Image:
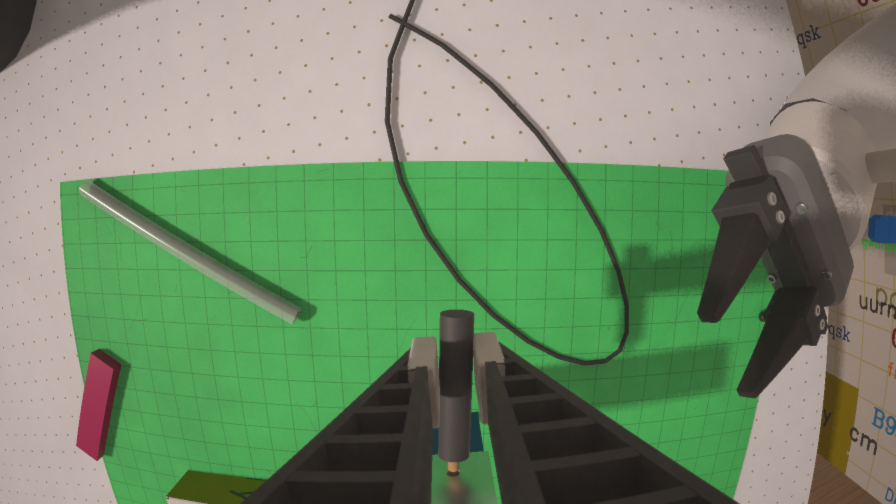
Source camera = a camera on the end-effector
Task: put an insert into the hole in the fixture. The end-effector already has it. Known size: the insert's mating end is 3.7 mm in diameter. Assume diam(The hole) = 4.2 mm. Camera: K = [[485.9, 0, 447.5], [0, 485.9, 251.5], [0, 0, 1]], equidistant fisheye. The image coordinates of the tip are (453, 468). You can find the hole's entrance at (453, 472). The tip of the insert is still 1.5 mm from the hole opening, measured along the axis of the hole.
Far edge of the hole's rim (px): (453, 469)
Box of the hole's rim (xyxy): [446, 469, 459, 476]
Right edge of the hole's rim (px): (459, 472)
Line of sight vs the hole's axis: 56 degrees
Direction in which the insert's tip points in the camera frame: [-0.02, 0.99, 0.13]
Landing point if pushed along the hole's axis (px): (453, 472)
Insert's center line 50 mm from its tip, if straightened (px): (441, 321)
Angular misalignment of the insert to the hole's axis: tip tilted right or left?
Left
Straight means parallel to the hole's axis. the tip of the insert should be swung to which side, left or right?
right
